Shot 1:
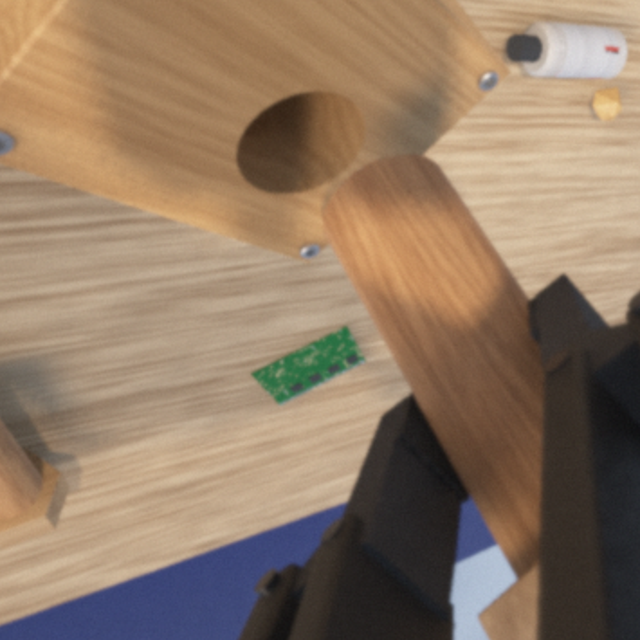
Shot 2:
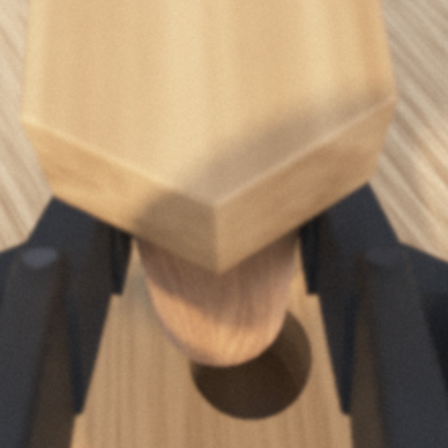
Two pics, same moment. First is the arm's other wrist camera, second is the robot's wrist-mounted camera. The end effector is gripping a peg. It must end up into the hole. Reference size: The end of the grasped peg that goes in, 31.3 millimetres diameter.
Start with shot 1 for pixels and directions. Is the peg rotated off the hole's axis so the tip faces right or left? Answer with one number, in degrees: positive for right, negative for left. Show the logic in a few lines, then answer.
Tip at (382, 199)
50 mm back along its center line: (486, 368)
If it were straight, that would be at (483, 370)
The difference has a component of 3.2 px right
At about 4.8 px/mm, that's 3.2 / 4.8 = 0.7 mm
Its rear end leans asin(0.7 / 50) = 1° that way, so its tip points left
Answer: -1

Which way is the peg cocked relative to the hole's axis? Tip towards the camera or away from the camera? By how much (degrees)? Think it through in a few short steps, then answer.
Tip at (382, 199)
50 mm back along its center line: (486, 368)
If it were straight, that would be at (483, 370)
The difference has a component of 0.1 px towards the camera
At about 1.71 px/mm, that's 0.1 / 1.71 = 0.1 mm
Its rear end leans asin(0.1 / 50) = 0° that way
Answer: 0 deg

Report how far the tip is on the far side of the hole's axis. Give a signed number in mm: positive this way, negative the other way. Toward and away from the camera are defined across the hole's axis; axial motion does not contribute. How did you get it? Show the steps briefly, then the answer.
Shot 1: tip at (382, 199), hole at (303, 145)
Shot 2: tip at (220, 301), hole at (250, 355)
Let g be the gap along the axis, d the offset away from shot 1's camera, and s the offset to the right in shot 1
s ≈ 9.7 mm
In shot 1 it looks 18.5 mm out along the axis: 0.74 g + 0.67 d - 0.02 s = 18.5
In shot 2 it looks 11.7 mm out along the axis: 0.24 g + 0.94 d + 0.22 s = 11.7
Solving: g = 20.9 mm, d = 4.8 mm
Answer: +4.8
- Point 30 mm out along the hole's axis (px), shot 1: (354, 237)
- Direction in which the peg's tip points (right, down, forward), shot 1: [-0.50, -0.77, 0.39]
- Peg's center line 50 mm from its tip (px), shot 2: (216, 220)
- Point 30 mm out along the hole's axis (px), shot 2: (253, 323)
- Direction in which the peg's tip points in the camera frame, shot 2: [0.01, 0.49, 0.87]
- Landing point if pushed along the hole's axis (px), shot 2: (221, 325)
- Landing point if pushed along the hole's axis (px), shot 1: (345, 138)

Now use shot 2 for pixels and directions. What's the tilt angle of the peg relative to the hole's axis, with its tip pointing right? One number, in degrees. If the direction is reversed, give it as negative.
+1
